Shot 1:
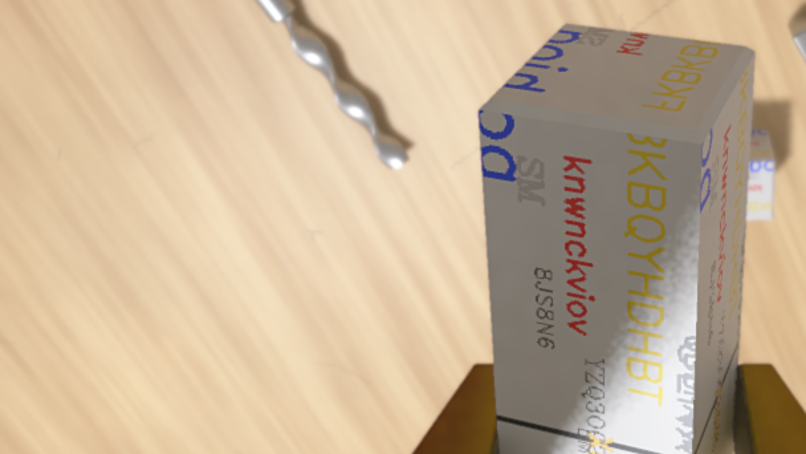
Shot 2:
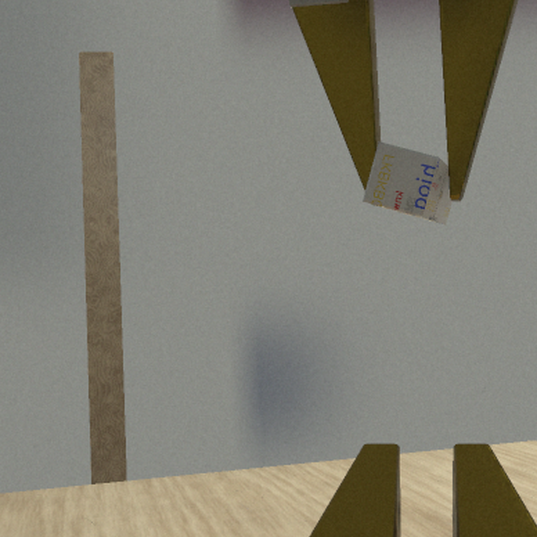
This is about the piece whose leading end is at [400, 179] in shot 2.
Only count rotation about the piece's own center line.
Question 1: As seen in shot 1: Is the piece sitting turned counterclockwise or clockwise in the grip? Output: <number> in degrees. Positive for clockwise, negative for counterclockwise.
+18
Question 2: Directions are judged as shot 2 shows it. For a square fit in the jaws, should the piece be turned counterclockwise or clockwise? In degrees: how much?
18 degrees counterclockwise
